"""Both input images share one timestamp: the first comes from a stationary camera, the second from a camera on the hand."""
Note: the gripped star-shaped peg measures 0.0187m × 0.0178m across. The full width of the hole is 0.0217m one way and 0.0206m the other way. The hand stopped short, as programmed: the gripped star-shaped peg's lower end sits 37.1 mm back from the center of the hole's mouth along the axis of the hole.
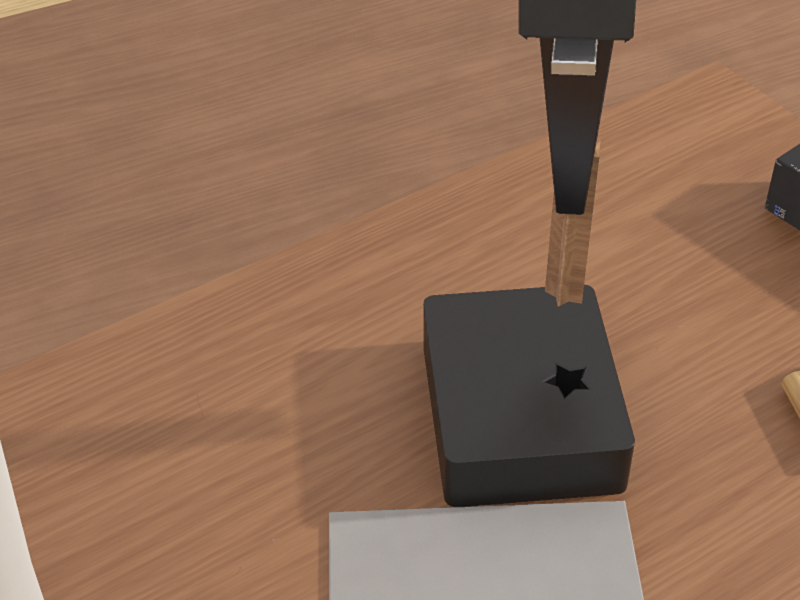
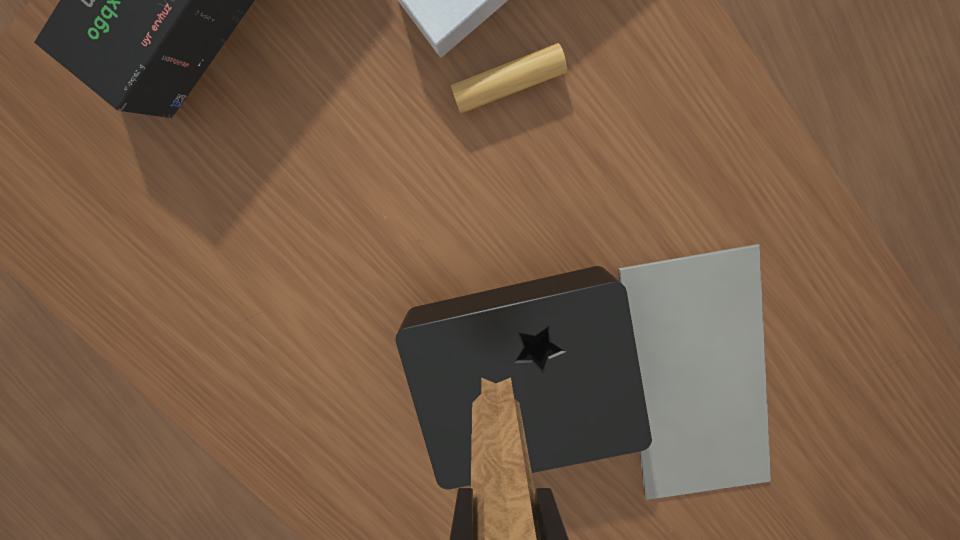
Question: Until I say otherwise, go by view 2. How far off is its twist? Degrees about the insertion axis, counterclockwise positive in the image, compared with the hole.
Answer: -13
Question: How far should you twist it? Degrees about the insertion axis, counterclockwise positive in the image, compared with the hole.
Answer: +13
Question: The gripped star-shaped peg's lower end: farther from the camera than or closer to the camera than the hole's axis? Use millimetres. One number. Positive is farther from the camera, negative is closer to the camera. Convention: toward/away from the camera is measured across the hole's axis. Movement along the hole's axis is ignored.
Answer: 1.1
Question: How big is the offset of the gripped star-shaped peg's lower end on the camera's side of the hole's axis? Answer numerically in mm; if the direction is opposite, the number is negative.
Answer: -1.1
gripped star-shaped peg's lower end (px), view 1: (565, 293)
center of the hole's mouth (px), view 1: (567, 379)
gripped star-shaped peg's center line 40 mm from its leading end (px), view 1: (572, 230)
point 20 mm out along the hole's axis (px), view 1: (571, 350)
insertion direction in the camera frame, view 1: [0.02, 0.70, 0.71]
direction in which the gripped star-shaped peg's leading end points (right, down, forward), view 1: [0.01, 0.70, 0.72]
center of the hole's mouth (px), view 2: (538, 349)
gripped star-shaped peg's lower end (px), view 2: (495, 396)
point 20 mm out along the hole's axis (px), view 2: (543, 367)
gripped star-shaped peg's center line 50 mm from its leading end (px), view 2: (502, 474)
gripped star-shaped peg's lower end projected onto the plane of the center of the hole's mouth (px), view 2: (493, 359)
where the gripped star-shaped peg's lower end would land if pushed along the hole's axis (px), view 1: (560, 346)
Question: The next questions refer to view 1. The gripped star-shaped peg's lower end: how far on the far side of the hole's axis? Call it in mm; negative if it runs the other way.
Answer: 20.7
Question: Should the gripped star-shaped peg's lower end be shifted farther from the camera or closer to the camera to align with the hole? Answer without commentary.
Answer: closer
